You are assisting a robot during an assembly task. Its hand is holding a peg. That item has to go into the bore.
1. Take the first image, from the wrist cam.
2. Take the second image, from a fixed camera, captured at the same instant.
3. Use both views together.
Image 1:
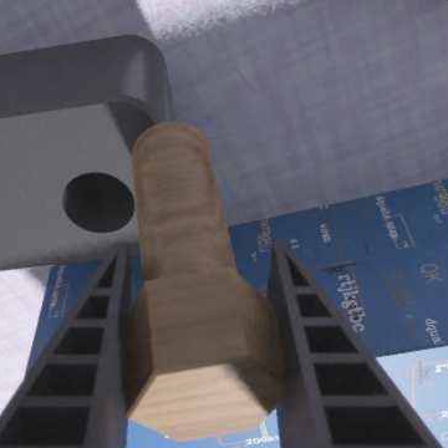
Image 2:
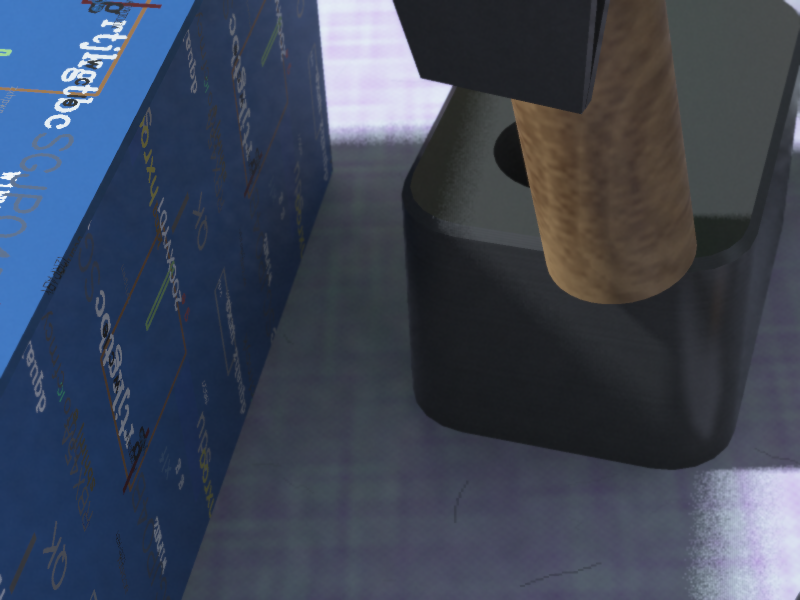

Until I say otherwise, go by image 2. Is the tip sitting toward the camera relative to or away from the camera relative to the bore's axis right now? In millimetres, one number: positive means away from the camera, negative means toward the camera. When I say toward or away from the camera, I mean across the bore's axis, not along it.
-21
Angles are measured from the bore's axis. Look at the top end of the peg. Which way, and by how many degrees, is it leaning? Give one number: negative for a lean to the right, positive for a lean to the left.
+9°
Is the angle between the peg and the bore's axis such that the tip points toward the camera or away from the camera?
away
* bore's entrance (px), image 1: [98, 204]
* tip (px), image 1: [170, 155]
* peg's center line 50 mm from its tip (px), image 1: [199, 339]
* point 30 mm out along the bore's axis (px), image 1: [83, 288]
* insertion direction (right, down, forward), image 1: [0.01, -0.70, 0.71]
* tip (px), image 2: [620, 250]
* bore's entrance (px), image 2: [563, 150]
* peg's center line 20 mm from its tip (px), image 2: [597, 116]
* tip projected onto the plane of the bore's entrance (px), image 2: [620, 261]
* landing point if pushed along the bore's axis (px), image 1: [170, 151]
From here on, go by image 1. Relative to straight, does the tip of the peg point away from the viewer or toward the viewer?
toward
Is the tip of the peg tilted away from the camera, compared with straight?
No
